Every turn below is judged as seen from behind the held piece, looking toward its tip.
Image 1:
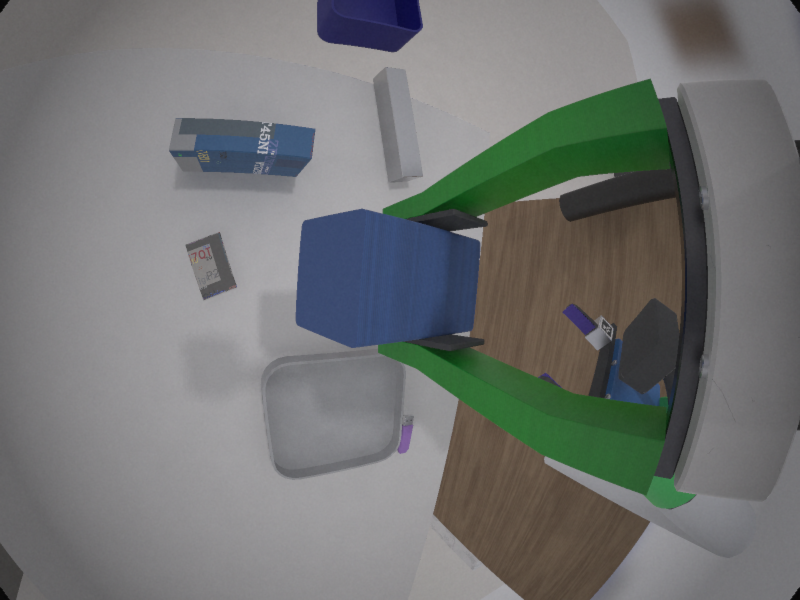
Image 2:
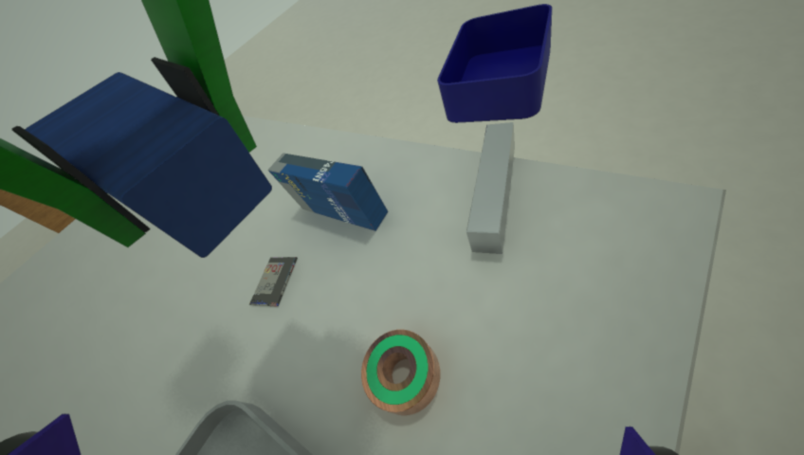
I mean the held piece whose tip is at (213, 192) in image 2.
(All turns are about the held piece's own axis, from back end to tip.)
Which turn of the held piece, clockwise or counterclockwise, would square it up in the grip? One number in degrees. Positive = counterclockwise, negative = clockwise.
+4
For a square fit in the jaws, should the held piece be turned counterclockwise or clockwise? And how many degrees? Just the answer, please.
counterclockwise, 4 deg
